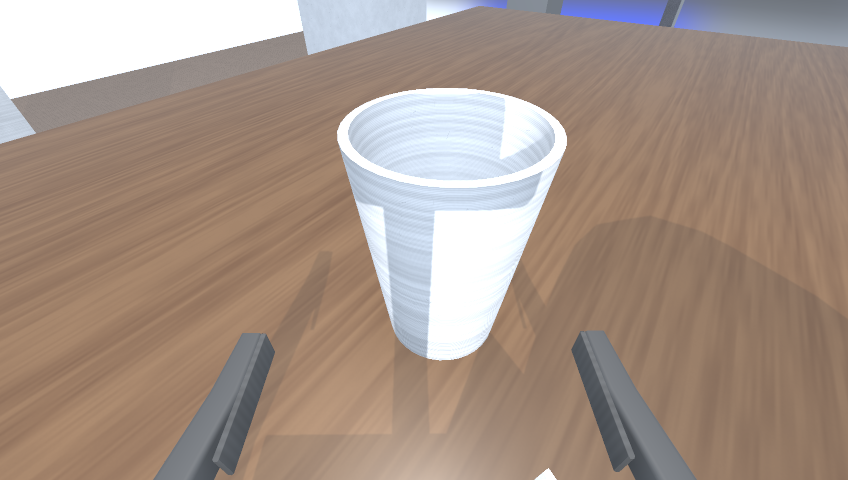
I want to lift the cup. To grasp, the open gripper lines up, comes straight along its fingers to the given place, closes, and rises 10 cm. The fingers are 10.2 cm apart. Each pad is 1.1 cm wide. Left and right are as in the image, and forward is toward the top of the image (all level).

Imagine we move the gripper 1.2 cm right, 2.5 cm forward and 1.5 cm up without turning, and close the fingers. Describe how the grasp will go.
It slips out as the fingers close.

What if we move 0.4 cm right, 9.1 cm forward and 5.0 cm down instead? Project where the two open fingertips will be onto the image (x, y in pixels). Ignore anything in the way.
[347, 258] and [512, 257]

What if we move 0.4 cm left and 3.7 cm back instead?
[211, 468] and [606, 465]

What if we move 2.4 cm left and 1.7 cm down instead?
[218, 368] and [497, 366]

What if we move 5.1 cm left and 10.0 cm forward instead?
[237, 181] and [424, 180]

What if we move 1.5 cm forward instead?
[284, 306] and [562, 305]

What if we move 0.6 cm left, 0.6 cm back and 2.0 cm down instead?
[266, 387] and [549, 385]

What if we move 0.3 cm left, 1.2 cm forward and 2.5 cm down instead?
[291, 349] and [542, 348]

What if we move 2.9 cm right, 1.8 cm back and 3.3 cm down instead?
[361, 437] and [645, 435]
